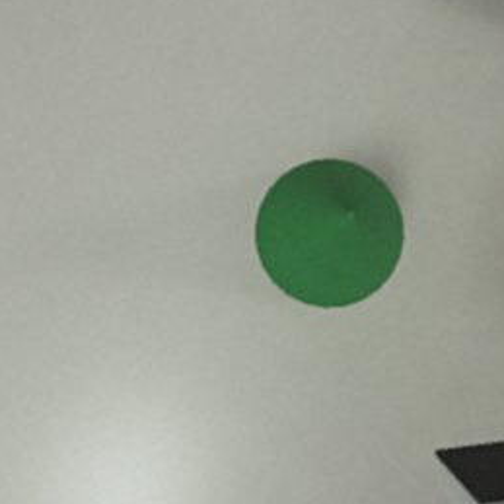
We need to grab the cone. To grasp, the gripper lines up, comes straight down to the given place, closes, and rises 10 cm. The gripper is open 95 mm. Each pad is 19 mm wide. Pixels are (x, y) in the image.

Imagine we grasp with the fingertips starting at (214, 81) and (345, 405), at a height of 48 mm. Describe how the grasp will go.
The fingers miss it, and close on air.
